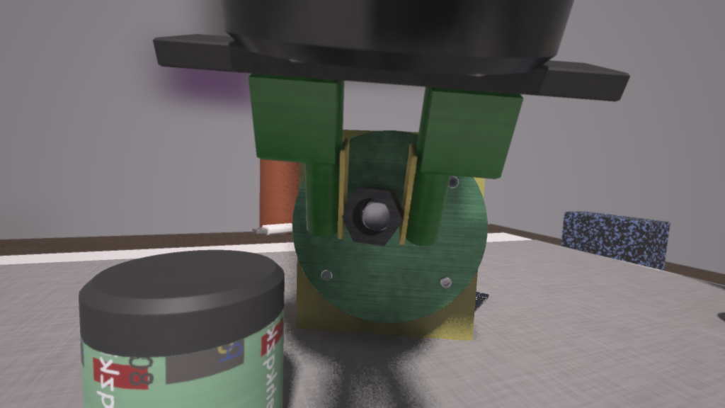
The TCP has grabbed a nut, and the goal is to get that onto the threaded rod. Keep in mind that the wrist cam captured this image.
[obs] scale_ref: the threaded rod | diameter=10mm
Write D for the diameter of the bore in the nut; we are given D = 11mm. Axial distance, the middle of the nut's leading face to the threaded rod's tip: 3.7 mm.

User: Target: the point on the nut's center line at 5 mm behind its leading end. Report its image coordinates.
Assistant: (373, 215)
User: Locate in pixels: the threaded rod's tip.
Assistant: (376, 216)
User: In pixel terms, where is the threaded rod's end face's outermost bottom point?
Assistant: (376, 231)
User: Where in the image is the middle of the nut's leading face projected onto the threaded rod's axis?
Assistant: (376, 218)
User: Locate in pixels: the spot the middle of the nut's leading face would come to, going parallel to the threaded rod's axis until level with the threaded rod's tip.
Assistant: (377, 211)
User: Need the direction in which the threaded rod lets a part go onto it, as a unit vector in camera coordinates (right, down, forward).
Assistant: [0.07, -0.10, 0.99]
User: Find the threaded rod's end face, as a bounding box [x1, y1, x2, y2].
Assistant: [362, 202, 391, 231]
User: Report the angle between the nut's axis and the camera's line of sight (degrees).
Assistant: 13.3°
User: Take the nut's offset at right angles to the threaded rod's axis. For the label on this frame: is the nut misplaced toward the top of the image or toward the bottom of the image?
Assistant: Top
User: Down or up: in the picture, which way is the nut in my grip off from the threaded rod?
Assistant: up
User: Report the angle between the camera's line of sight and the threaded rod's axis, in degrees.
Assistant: 7.8°
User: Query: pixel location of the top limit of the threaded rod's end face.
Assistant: (376, 202)
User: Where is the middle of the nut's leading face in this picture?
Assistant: (376, 213)
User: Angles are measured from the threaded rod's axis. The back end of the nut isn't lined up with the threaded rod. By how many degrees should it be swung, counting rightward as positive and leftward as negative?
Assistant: +9.5°
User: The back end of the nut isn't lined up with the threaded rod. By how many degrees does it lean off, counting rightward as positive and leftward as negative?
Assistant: -9.5°
